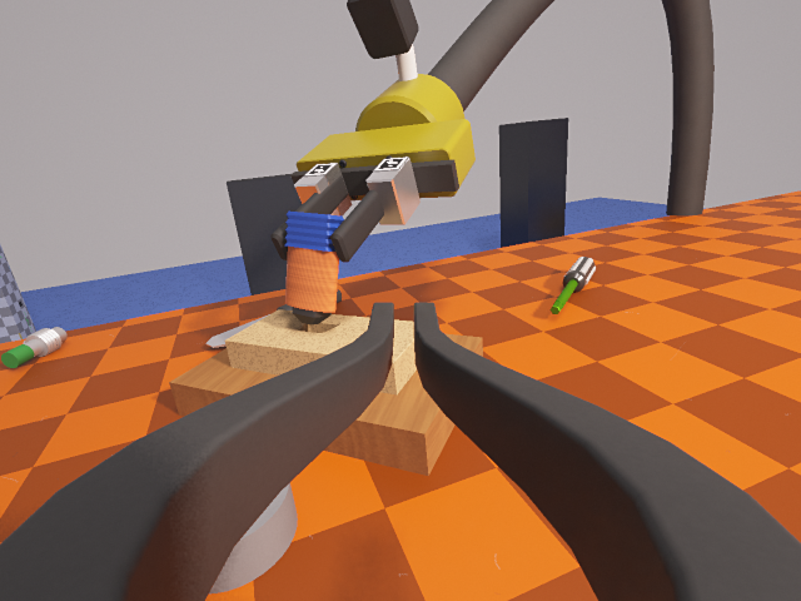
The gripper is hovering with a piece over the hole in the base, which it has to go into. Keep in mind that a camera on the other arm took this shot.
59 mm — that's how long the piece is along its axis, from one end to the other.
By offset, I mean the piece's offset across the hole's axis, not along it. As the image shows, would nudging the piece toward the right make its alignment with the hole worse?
No

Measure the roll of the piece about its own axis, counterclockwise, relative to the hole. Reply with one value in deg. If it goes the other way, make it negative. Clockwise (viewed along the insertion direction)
-1

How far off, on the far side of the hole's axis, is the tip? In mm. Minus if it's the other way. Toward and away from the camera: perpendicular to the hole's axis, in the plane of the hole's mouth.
-7.7

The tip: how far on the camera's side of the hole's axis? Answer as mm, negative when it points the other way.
+7.7

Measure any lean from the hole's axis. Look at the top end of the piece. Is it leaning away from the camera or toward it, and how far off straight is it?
Away from the camera, 7 degrees

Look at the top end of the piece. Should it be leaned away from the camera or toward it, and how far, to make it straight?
Toward the camera, 7 degrees

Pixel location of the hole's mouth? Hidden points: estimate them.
(316, 326)

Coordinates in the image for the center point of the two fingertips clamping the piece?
(307, 249)

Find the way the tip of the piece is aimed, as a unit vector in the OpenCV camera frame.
[-0.09, 0.98, 0.17]

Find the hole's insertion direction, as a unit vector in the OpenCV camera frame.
[0.09, 0.94, 0.34]

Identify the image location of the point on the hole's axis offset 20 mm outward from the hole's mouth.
(310, 293)

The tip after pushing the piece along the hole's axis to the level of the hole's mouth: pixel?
(310, 332)

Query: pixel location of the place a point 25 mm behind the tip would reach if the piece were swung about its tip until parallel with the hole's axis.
(301, 279)

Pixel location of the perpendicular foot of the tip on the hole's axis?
(315, 317)
